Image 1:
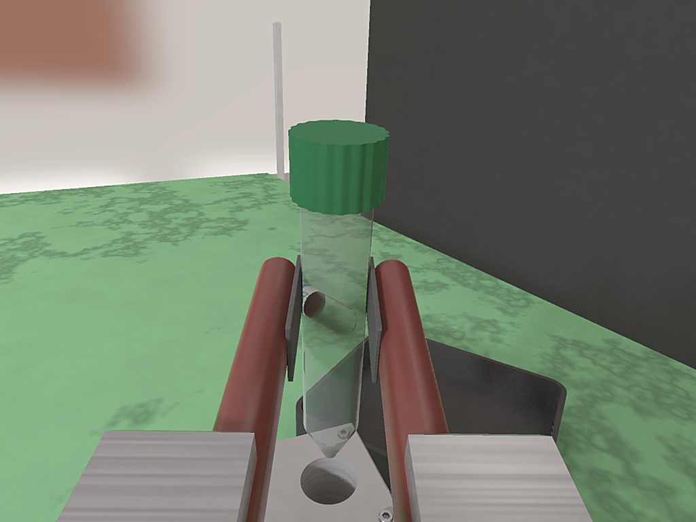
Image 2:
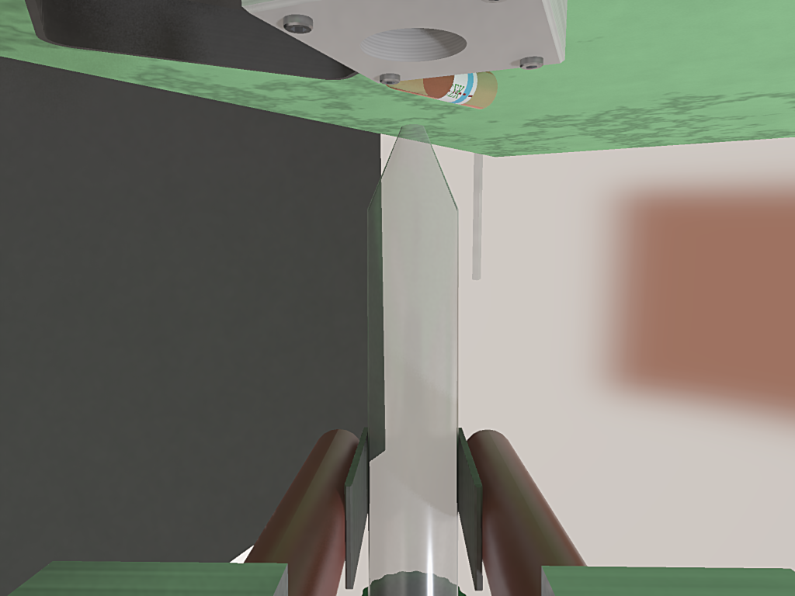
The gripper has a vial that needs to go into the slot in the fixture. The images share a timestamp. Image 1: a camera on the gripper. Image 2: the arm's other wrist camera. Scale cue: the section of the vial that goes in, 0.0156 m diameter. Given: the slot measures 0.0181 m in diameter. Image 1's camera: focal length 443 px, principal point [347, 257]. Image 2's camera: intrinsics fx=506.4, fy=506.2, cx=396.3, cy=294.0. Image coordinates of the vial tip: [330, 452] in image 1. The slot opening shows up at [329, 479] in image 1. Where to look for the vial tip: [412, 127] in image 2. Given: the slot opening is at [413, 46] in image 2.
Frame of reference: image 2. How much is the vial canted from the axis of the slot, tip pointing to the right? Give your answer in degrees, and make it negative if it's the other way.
0
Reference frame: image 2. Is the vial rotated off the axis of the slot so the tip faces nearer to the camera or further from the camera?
further
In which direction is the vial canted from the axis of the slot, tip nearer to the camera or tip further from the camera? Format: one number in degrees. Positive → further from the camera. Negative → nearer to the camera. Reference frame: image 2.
8
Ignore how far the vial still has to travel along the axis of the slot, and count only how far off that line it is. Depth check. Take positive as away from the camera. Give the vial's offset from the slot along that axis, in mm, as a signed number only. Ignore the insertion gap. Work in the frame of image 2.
-2
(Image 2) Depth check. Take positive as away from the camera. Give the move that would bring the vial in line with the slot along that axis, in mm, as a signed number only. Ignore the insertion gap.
+2
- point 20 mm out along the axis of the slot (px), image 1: [330, 429]
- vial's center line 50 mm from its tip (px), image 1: [333, 319]
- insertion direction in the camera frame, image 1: [-0.03, 0.93, 0.37]
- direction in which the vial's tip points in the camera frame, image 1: [-0.04, 0.87, 0.50]
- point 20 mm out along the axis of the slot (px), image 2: [413, 167]
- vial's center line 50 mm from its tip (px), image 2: [412, 420]
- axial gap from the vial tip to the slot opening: 14 mm
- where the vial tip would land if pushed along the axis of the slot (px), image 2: [412, 42]
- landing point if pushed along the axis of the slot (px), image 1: [329, 485]
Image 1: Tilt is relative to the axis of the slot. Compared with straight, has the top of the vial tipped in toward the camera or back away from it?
It has tipped 8 degrees in toward the camera.
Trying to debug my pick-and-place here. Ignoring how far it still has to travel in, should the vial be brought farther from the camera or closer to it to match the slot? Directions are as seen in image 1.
Farther
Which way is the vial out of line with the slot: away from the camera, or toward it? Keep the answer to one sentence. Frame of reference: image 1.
It is out of line toward the camera.
